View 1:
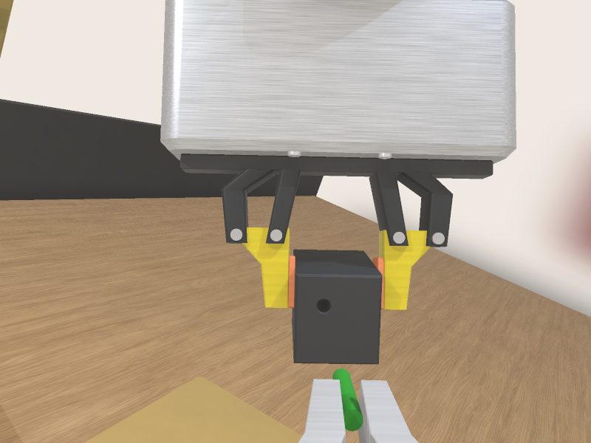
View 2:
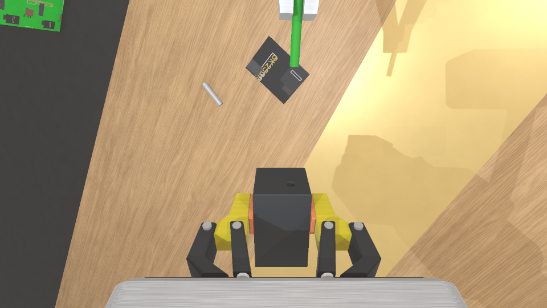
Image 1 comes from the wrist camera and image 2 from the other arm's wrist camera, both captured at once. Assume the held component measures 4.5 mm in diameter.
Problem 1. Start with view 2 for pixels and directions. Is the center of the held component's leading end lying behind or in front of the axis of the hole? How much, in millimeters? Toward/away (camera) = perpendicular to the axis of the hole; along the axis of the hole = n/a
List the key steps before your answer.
View 2: tip at [294, 66], hole at [290, 184]
View 1: tip at [341, 377], hole at [323, 306]
Let g be the gap along the axis, d the offset away from view 2's camera, and s the offset to the right in view 2
s ≈ 0.0 mm
In view 2 it looks 56.2 mm out along the axis: 0.87 g + 0.49 d = 56.2
In view 1 it looks 18.3 mm out along the axis: 0.28 g + 0.91 d - 0.32 s = 18.3
Solving: g = 64.4 mm, d = 0.3 mm
Answer: behind, 0.3 mm
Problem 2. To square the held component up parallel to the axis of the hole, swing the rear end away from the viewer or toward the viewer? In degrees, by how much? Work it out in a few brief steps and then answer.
If it were straight, the held component would be seen about 85° from end-on
It's seen about 79° from end-on
Its rear end leans 85 - 79 = 6° toward the viewer, so its tip points away from the viewer
Answer: away, 6°
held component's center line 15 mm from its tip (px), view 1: [346, 397]
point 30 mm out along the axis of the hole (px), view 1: [330, 332]
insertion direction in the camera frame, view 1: [-0.02, -0.12, 0.99]
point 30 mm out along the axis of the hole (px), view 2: [292, 134]
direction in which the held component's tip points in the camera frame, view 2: [-0.02, 0.88, 0.48]
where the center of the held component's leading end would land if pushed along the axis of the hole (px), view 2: [290, 183]
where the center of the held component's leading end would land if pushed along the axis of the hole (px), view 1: [323, 306]
